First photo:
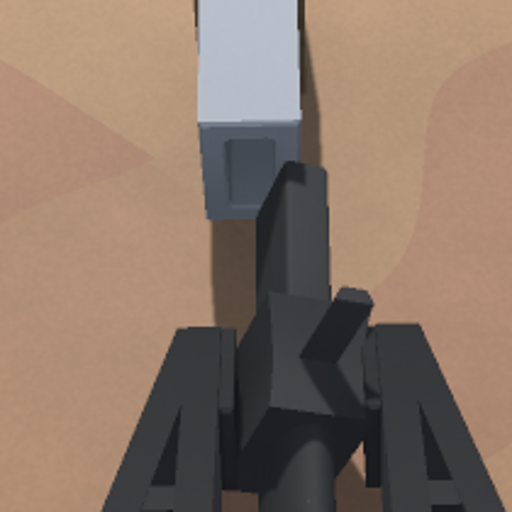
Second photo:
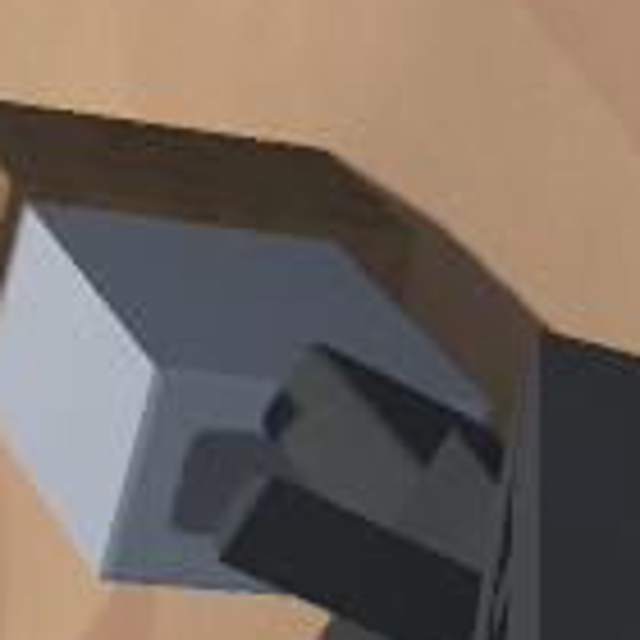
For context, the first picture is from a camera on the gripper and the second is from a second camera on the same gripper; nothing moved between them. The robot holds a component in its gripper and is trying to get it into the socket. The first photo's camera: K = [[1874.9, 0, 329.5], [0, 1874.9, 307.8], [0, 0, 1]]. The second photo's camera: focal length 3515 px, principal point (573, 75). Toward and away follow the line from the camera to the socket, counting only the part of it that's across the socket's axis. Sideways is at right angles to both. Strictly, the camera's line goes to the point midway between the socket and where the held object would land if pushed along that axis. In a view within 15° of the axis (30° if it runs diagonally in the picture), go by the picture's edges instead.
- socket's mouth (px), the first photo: (251, 174)
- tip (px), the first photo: (290, 192)
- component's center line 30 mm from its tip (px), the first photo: (294, 431)
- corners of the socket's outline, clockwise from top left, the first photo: (225, 141), (274, 139), (277, 206), (230, 207)
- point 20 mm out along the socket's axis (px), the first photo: (253, 328)
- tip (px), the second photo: (376, 425)
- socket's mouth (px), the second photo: (301, 494)
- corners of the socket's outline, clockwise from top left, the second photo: (198, 431), (428, 455), (399, 555), (170, 534)
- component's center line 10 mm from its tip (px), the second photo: (457, 517)
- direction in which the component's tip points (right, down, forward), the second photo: [-0.41, -0.33, 0.85]
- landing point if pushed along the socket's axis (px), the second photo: (370, 418)
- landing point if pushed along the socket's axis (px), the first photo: (290, 186)
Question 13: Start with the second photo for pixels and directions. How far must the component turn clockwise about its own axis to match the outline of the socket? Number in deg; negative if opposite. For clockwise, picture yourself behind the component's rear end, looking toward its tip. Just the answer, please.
-18
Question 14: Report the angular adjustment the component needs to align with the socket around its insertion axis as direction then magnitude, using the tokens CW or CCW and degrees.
CCW 18
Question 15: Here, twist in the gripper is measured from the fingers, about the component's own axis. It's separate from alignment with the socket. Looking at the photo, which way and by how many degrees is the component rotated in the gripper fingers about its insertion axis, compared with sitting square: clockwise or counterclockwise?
clockwise, 18°
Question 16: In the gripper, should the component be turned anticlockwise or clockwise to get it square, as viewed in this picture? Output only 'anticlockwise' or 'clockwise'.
anticlockwise
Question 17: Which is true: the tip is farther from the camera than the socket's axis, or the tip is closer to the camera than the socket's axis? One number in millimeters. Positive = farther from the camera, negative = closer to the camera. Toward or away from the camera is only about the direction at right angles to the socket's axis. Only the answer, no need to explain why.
-1
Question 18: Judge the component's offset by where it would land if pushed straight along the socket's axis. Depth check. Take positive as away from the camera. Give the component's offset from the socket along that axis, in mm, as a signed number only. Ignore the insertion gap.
-1
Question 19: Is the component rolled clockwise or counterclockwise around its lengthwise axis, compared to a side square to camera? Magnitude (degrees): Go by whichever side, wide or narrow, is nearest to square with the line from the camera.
counterclockwise, 19°
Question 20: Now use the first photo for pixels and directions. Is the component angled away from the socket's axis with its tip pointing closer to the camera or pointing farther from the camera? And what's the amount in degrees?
0°
